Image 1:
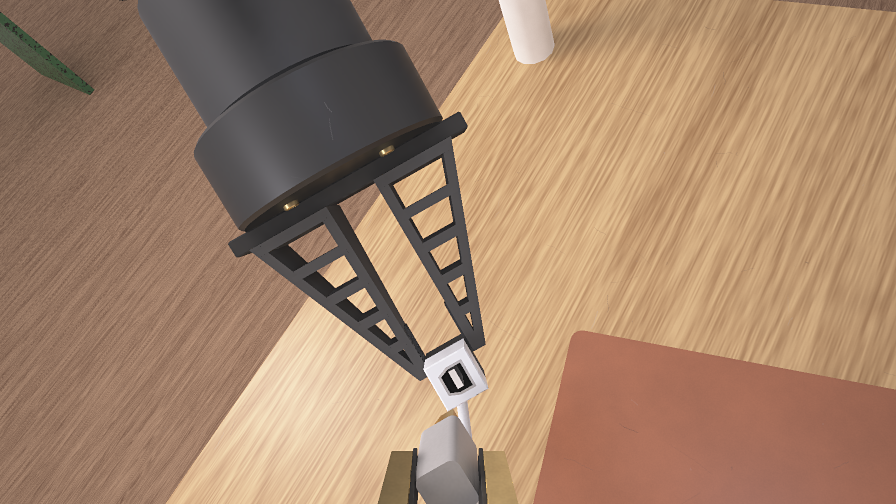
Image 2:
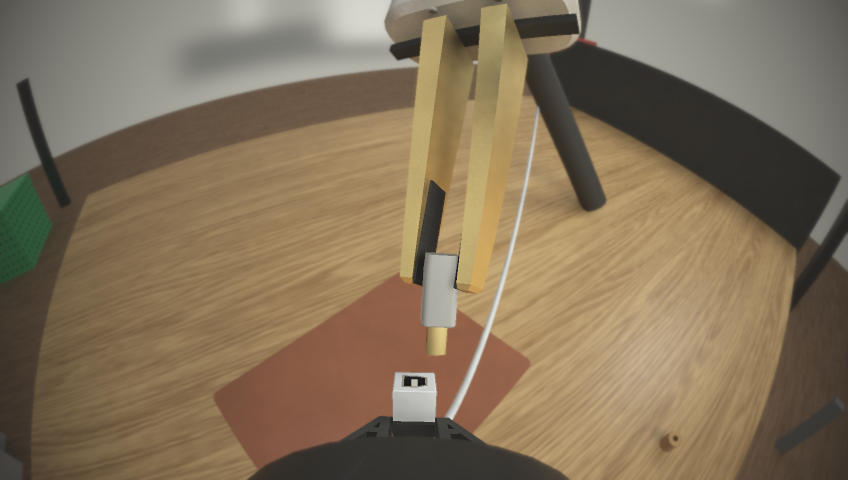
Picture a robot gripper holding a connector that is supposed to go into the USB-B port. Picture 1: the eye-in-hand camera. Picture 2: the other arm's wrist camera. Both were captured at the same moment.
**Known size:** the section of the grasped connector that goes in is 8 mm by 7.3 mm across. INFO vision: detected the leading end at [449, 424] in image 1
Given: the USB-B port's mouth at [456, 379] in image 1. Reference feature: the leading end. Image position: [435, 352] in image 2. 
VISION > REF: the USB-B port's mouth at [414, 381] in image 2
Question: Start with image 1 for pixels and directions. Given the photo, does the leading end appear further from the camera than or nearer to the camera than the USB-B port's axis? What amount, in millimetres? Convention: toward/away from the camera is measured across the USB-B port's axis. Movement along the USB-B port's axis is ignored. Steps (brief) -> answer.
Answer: Image 1: leading end at [449, 424], USB-B port at [456, 379]
Image 2: leading end at [435, 352], USB-B port at [414, 381]
Let g be the gap along the axis, d the offset away from image 1's camera, and s the offset to the right in image 1
s ≈ -2.5 mm
In image 1 it looks 13.5 mm out along the axis: 0.28 g + 0.96 d + 0.02 s = 13.5
In image 2 it looks 11.5 mm out along the axis: 0.9 g + 0.39 d + 0.21 s = 11.5
Solving: g = 8.3 mm, d = 11.7 mm
Answer: 11.7 mm further
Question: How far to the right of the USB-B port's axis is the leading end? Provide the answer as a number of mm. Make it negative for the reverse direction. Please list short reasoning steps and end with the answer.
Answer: Leading end at [449, 424], USB-B port at [456, 379]
Gap along the axis ≈ 8.3 mm
Pushed straight in, it lands at [449, 415]
Its miss has a component of 7.6 px to the left
Scale that way ≈ 3.08 px/mm
Offset = 7.6 / 3.08 = 2.5 mm
Answer: -2.5
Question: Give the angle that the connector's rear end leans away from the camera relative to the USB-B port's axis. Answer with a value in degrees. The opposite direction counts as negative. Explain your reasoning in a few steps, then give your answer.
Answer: If it were straight, the connector would be seen about 21° from end-on
It's seen about 23° from end-on
Its rear end leans 23 - 21 = 2° further from the camera, so its leading end points nearer to the camera
Answer: +2
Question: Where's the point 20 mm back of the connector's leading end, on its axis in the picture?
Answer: [448, 455]
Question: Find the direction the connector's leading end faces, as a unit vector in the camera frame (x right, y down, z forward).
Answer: [0.02, -0.09, 1.00]
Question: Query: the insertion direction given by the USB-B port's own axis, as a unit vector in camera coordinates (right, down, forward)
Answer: [0.00, -0.05, 1.00]
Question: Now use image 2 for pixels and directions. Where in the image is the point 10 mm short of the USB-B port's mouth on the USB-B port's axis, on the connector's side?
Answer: [415, 356]
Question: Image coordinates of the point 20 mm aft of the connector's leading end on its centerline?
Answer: [438, 302]
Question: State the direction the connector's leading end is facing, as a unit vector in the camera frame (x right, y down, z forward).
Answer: [-0.06, 1.00, 0.03]
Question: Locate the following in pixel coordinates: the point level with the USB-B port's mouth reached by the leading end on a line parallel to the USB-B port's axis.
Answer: [434, 371]
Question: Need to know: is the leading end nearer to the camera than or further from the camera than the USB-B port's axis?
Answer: Further
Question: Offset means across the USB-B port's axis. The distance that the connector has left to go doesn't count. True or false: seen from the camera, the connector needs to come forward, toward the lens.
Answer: True
